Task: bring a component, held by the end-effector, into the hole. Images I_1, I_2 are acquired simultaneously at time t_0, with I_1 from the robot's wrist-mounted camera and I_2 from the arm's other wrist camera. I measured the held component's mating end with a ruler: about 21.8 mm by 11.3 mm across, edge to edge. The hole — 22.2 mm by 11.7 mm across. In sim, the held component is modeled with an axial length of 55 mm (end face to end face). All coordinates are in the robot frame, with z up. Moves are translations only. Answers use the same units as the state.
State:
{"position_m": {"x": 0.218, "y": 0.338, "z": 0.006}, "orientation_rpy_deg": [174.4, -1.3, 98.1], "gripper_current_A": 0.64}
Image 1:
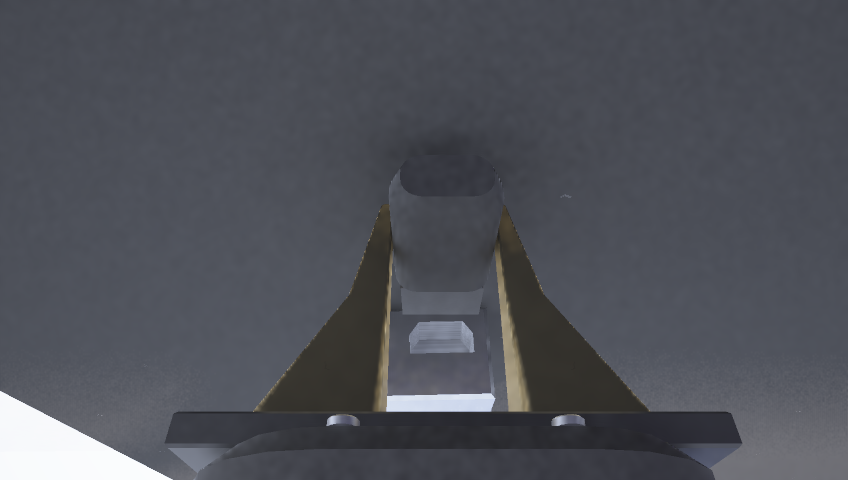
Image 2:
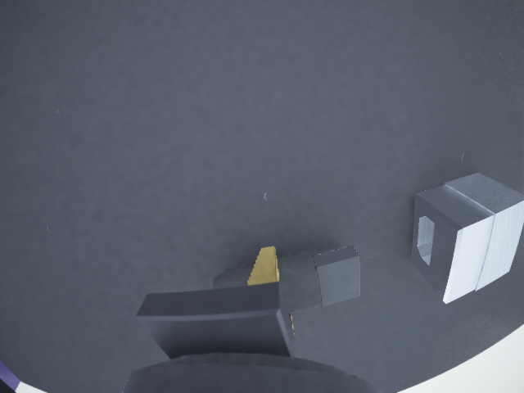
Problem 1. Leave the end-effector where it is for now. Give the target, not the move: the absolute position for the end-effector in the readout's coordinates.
{"x": 0.218, "y": 0.338, "z": 0.006}
